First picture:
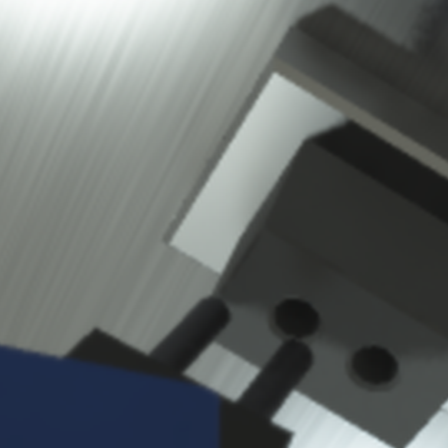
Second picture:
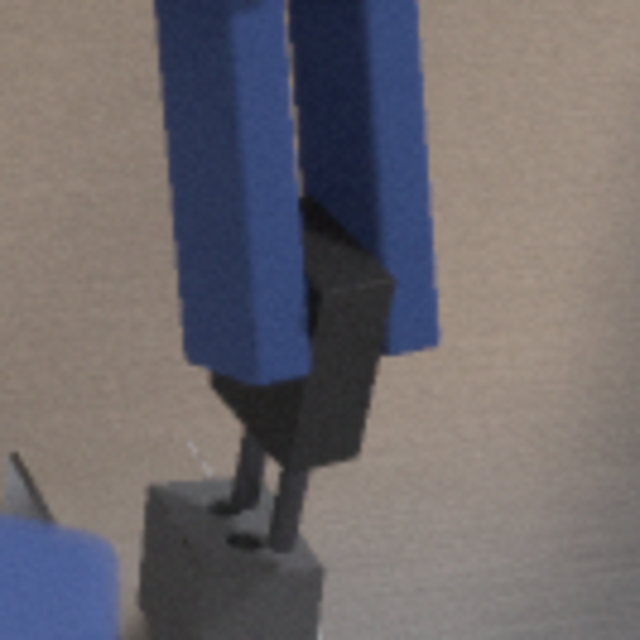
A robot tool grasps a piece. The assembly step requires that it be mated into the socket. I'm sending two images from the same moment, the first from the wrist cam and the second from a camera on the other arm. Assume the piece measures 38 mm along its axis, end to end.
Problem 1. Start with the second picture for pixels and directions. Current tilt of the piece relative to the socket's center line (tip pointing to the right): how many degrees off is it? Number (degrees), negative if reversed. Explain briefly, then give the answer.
Tip at (262, 523)
30 mm back along its center line: (305, 301)
If it were straight, that would be at (287, 275)
The difference has a component of 20.3 px to the right
At about 9.46 px/mm, that's 20.3 / 9.46 = 2.1 mm
Its rear end leans asin(2.1 / 30) = 4° that way, so its tip points to the left
Final answer: -4

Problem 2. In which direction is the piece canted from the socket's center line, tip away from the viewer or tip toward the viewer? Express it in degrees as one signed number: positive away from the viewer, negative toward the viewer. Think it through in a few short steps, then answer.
If it were straight, the piece would be seen about 62° from end-on
It's seen about 52° from end-on
Its rear end leans 62 - 52 = 10° toward the viewer, so its tip points away from the viewer
Final answer: 10

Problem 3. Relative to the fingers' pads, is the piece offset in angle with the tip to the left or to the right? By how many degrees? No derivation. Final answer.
0 degrees

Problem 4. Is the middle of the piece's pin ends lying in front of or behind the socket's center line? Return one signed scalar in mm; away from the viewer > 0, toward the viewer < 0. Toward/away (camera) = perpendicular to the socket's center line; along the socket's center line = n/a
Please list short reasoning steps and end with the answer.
The second picture: tip at (262, 523), socket at (234, 522)
The first picture: tip at (254, 333), socket at (334, 345)
Let g be the gap along the axis, d the offset away from the second picture's camera, and s the offset to the right in the second picture
s ≈ 3.2 mm
In the second picture it looks 0.2 mm out along the axis: 0.88 g + 0.47 d = 0.2
In the first picture it looks -6.7 mm across the axis (right is positive): 0.8 d - 0.6 s = -6.7
Solving: g = 3.4 mm, d = -6.0 mm
Final answer: -6.0

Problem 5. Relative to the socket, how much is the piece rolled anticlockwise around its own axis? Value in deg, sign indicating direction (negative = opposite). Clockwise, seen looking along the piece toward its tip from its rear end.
13
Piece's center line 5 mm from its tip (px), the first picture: (230, 362)
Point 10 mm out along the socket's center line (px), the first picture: (310, 417)
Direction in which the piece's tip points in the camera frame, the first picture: [0.41, -0.38, 0.83]
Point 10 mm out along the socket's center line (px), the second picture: (241, 443)
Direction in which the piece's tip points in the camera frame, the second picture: [-0.12, 0.82, 0.56]
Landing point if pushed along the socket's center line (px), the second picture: (259, 550)
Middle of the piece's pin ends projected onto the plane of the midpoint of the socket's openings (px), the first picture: (264, 311)
